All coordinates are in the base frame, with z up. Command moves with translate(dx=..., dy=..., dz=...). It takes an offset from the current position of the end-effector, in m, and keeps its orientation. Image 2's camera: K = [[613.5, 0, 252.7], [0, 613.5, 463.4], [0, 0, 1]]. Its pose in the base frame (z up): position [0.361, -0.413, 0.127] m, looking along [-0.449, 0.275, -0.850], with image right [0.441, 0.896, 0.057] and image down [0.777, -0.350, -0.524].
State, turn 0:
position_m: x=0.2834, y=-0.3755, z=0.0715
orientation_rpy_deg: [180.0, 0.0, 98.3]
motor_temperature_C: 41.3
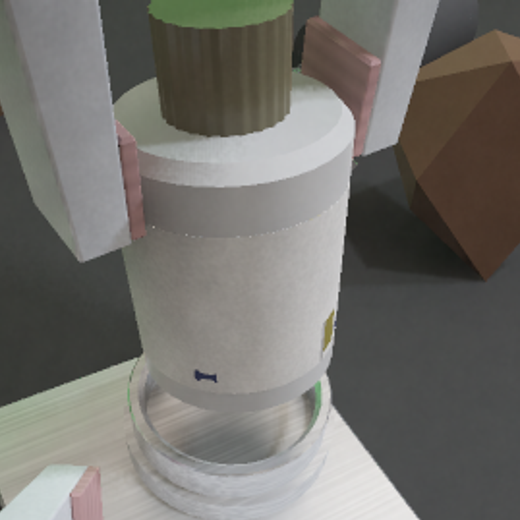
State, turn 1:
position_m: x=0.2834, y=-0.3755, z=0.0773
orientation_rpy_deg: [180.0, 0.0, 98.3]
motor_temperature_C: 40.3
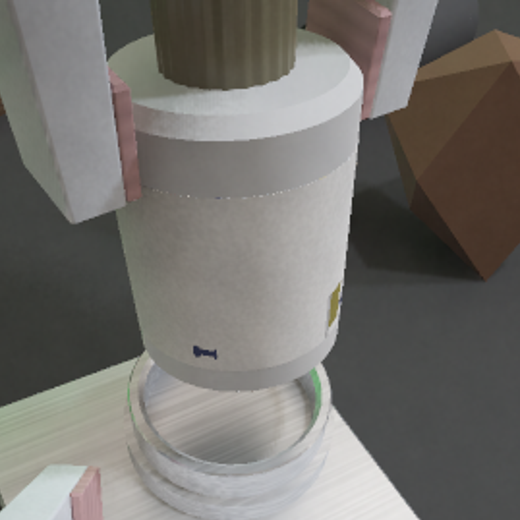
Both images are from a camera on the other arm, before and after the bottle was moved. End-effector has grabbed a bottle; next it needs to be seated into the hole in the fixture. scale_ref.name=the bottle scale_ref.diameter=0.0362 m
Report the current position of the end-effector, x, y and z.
x=0.2834, y=-0.3755, z=0.0773
